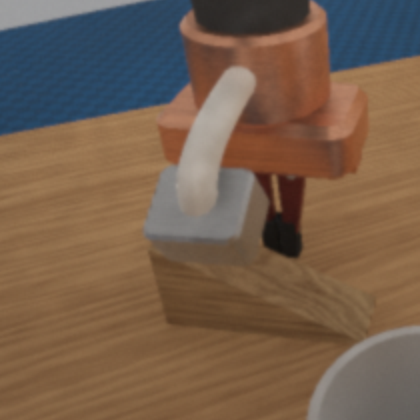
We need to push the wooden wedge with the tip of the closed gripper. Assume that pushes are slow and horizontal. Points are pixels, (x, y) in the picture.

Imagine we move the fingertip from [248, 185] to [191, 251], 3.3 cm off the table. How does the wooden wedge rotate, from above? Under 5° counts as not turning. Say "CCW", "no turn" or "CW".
CCW
